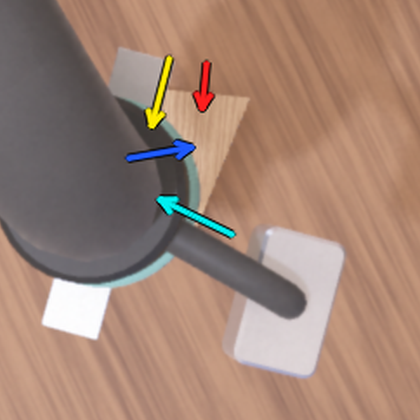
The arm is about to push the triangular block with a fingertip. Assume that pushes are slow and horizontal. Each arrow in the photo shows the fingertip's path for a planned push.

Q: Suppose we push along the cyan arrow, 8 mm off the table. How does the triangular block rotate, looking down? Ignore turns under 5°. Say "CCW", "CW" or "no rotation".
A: CW
